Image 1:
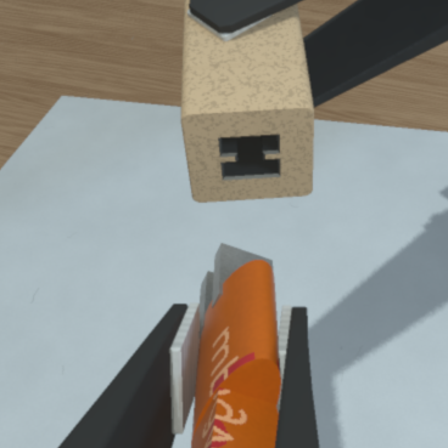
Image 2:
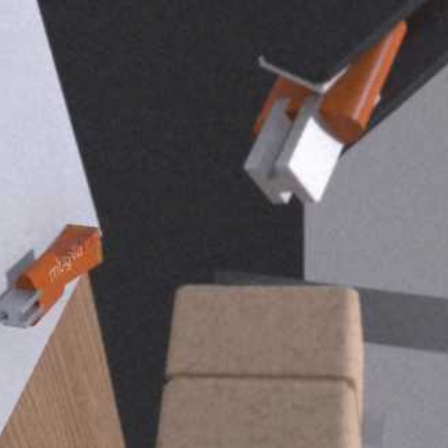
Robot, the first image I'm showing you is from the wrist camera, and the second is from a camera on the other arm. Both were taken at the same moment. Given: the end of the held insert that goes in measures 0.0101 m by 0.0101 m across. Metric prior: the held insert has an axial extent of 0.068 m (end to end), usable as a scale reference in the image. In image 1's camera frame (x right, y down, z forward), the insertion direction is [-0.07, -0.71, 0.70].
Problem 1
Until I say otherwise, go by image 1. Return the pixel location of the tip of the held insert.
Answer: (236, 271)

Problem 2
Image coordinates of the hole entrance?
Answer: (250, 157)

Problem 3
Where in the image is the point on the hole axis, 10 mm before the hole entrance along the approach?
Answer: (252, 192)

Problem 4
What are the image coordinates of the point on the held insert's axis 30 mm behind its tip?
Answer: (235, 387)

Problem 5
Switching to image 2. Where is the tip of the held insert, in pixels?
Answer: (280, 186)

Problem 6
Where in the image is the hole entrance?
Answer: (276, 323)

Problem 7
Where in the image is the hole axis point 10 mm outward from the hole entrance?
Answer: (280, 267)

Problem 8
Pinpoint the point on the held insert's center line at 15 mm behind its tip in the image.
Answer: (310, 119)

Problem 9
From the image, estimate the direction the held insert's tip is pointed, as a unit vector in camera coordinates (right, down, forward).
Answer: [-0.36, 0.86, -0.35]

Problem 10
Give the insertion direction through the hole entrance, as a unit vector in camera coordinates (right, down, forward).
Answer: [-0.06, 0.92, -0.39]

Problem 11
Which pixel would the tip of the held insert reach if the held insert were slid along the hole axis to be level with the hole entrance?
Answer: (268, 333)

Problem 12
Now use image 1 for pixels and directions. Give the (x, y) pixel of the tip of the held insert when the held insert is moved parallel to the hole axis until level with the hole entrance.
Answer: (232, 164)

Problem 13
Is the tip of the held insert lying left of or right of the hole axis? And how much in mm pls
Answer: left, 3.8 mm

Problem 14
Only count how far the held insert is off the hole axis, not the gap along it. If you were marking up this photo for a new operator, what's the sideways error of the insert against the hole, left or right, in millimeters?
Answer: Left, 3.8 mm

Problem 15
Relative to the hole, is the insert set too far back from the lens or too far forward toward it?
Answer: Too far back from the lens, 1.8 mm.

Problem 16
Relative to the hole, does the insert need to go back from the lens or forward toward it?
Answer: Forward toward the lens, 1.8 mm.

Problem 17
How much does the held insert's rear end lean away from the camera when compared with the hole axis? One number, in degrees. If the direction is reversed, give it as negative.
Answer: -18

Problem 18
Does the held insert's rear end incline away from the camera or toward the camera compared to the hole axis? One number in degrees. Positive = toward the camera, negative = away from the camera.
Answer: +18

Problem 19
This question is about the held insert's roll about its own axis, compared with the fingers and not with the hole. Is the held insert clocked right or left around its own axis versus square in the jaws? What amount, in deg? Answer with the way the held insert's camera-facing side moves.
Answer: right, 24°

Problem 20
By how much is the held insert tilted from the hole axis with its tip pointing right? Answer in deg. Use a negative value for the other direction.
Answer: +1

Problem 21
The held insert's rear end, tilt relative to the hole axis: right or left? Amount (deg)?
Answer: left, 1°

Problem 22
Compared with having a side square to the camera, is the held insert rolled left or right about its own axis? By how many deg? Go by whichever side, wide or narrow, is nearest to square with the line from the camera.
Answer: right, 22°

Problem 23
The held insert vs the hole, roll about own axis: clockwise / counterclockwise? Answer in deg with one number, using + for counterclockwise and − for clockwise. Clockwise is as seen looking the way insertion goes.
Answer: -26

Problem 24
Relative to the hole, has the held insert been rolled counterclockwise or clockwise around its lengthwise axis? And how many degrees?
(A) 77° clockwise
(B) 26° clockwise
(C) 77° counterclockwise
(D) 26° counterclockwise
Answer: B
